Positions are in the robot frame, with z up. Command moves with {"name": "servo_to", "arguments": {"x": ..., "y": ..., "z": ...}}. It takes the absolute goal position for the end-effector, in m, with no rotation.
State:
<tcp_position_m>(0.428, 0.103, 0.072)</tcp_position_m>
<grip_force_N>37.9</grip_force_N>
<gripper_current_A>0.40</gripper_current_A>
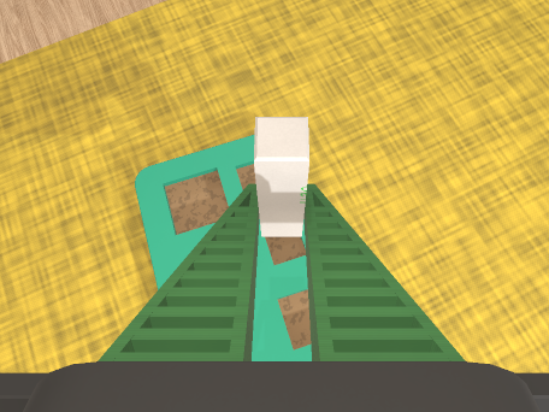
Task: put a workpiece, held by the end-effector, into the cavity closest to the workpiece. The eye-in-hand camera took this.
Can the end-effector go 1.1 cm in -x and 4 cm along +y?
{"name": "servo_to", "arguments": {"x": 0.417, "y": 0.143, "z": 0.072}}
